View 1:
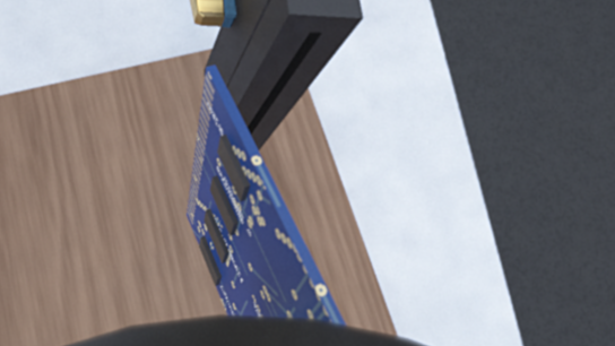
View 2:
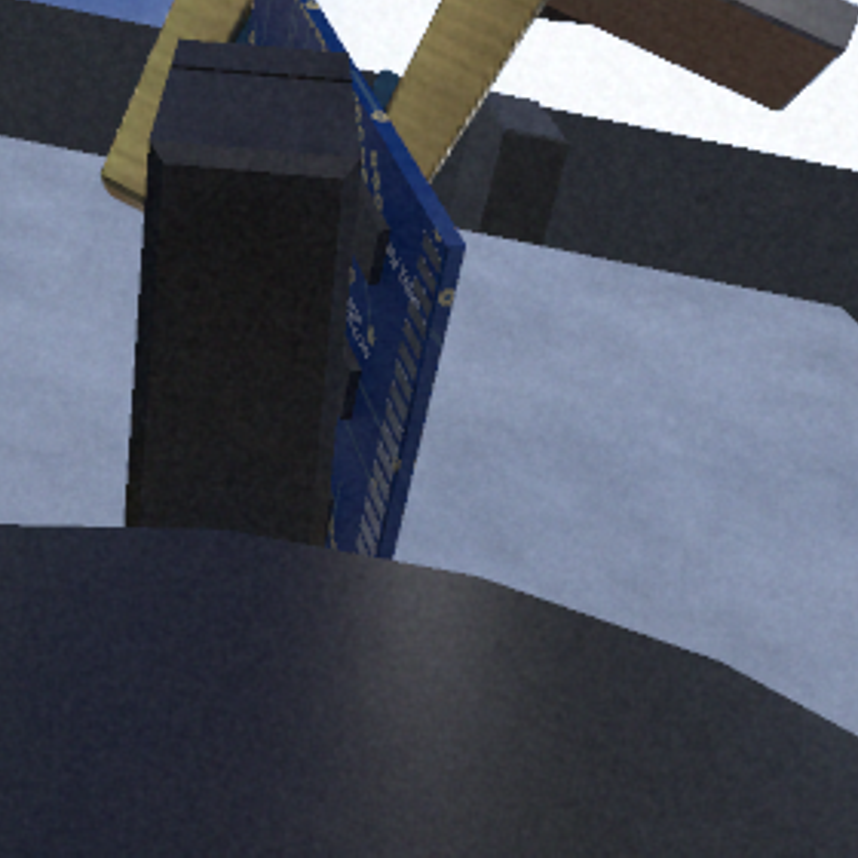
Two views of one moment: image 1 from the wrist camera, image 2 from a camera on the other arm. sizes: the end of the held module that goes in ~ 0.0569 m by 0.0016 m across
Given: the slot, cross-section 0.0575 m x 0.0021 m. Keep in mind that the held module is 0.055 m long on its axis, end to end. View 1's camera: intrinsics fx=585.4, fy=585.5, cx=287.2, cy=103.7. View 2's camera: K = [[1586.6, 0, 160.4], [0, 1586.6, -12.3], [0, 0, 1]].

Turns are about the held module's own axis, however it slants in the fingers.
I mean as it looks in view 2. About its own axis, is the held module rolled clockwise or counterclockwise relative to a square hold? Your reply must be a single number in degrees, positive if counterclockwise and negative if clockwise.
14
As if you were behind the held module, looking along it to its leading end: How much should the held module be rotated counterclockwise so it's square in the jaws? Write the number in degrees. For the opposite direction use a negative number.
14
